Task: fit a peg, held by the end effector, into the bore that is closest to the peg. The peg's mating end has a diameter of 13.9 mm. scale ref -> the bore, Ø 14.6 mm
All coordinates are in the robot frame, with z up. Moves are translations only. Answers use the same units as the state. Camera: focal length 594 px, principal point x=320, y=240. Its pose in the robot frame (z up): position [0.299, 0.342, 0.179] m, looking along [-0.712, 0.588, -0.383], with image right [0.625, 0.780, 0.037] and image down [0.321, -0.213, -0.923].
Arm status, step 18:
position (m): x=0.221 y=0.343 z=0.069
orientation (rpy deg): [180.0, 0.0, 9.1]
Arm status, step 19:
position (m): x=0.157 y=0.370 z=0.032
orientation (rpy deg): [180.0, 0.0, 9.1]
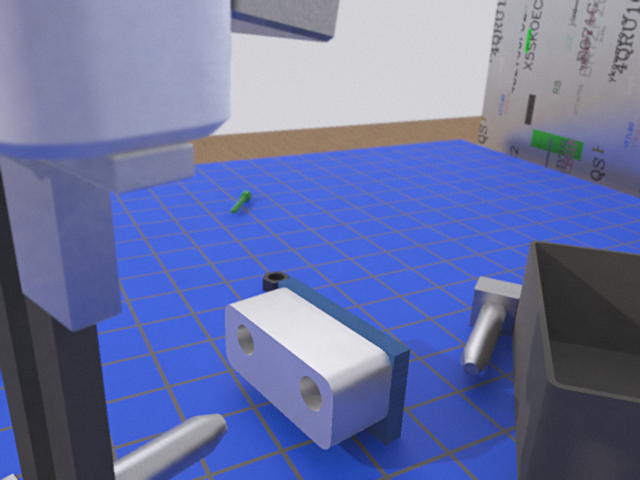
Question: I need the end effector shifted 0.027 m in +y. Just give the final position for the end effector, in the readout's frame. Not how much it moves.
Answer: x=0.157 y=0.397 z=0.032

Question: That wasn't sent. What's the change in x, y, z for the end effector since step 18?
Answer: x=-0.064 y=0.027 z=-0.037
